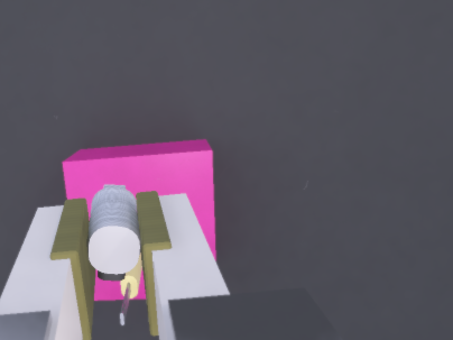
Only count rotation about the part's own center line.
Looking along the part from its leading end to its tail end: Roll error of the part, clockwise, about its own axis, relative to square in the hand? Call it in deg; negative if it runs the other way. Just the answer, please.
-9
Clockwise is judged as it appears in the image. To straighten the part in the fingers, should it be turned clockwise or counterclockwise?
counterclockwise
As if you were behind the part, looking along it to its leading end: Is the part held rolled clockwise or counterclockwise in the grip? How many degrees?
clockwise, 9°
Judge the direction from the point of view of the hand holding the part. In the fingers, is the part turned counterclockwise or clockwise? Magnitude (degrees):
clockwise, 9°
